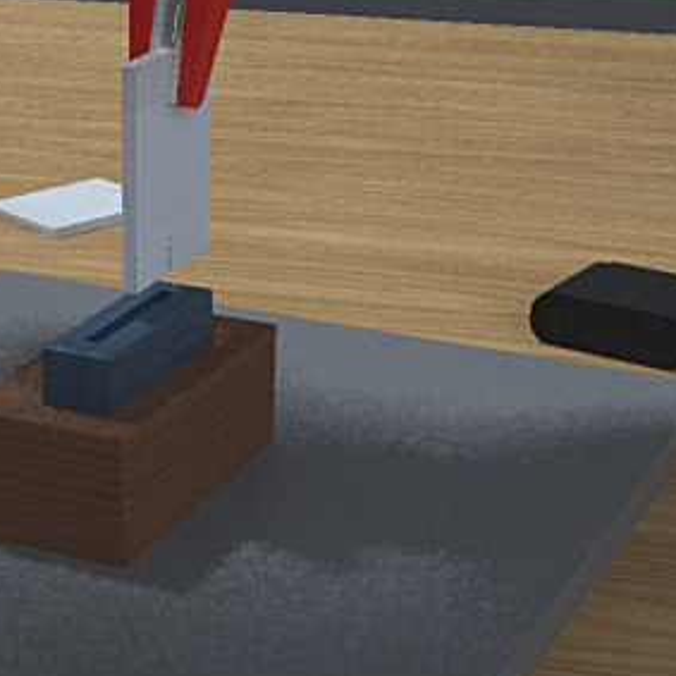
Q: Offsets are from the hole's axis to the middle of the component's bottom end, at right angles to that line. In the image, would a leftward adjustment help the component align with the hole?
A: Yes
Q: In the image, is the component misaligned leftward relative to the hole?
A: No
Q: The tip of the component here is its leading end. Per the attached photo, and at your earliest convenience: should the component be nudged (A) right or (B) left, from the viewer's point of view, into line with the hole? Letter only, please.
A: B
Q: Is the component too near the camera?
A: No
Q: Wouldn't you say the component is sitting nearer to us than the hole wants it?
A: No
